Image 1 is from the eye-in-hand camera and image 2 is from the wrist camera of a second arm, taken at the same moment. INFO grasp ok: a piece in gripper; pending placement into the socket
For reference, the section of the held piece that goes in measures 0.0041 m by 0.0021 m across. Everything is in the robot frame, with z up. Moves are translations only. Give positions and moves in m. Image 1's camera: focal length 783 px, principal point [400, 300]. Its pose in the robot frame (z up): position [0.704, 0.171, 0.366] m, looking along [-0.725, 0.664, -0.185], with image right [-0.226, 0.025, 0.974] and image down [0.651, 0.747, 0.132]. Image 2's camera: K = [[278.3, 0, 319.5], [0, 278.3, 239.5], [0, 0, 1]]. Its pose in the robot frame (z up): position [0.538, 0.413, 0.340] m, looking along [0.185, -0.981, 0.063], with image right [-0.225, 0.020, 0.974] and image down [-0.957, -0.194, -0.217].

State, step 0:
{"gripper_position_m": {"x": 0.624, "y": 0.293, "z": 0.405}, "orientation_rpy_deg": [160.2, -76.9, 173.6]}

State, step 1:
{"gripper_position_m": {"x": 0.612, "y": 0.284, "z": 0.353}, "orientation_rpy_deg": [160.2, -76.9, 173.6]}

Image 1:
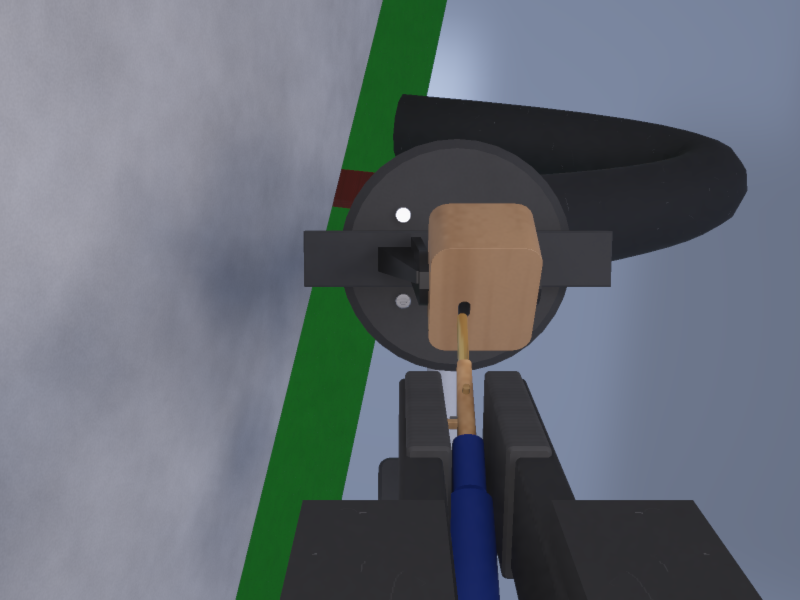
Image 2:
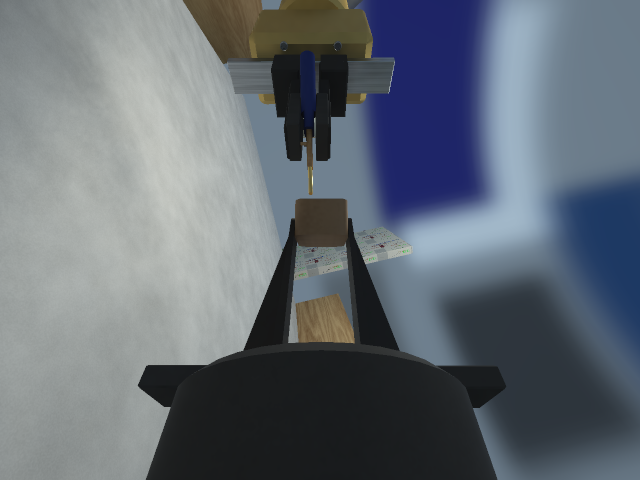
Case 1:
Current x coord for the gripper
0.612 m
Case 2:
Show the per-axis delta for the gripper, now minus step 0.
{"x": -0.012, "y": -0.009, "z": -0.052}
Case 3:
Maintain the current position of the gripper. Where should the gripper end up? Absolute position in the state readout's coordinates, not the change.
{"x": 0.612, "y": 0.284, "z": 0.353}
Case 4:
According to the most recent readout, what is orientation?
[160.2, -76.9, 173.6]
